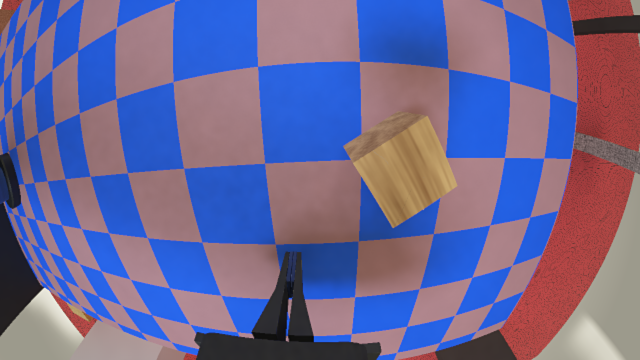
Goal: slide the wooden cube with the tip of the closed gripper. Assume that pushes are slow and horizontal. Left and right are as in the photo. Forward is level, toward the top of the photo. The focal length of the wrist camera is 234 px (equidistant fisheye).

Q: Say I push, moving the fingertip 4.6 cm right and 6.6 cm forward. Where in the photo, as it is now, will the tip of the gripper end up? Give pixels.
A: (372, 162)

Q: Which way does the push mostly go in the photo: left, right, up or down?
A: up

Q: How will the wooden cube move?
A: It slides, and turns clockwise by about 15° (seen from above).

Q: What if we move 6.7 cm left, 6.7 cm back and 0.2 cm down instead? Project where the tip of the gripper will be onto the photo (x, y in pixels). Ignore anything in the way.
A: (224, 313)

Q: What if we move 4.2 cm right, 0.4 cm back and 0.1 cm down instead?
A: (356, 263)

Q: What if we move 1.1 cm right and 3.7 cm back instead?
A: (311, 297)
